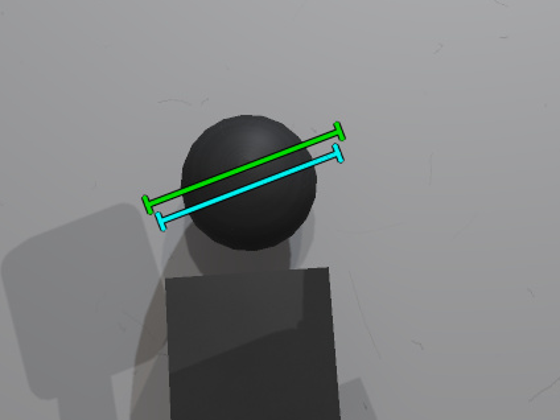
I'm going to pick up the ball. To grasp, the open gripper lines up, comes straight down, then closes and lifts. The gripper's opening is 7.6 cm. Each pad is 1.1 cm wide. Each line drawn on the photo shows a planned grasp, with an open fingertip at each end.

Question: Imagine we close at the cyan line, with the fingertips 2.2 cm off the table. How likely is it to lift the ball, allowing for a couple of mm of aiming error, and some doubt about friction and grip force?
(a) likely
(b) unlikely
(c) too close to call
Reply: a
